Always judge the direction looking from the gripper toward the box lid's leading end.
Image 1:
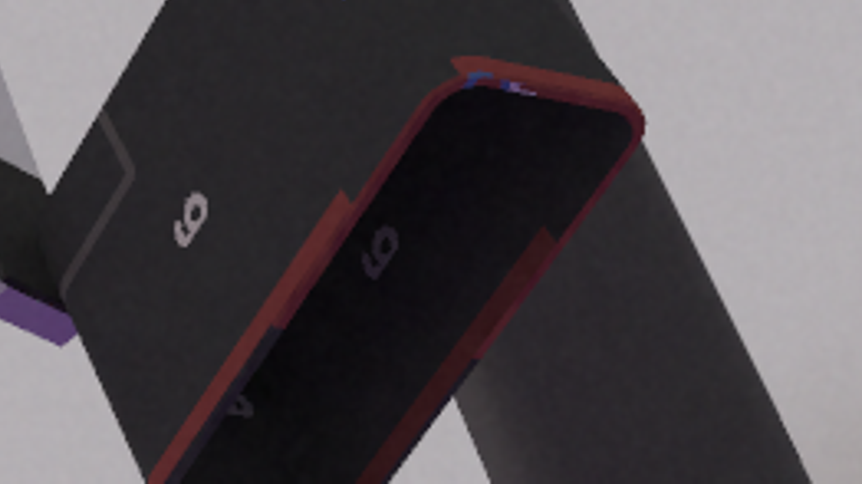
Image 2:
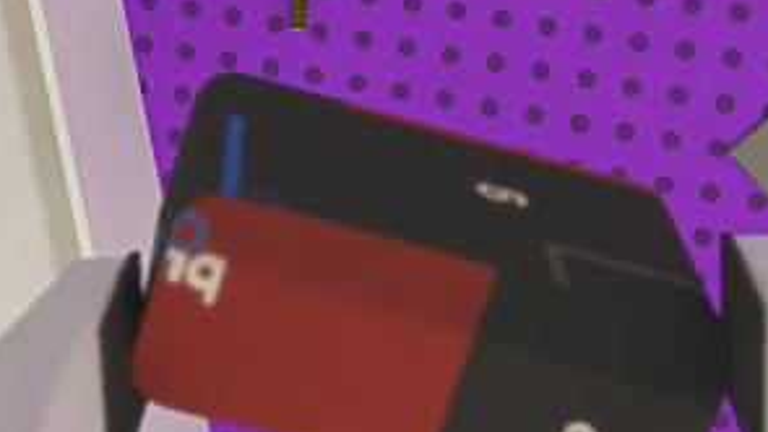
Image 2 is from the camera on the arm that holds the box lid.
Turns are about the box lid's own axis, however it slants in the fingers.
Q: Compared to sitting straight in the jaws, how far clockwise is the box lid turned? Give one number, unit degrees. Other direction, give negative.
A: +20
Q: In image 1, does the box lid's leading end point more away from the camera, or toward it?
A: Toward
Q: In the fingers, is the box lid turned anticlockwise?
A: No
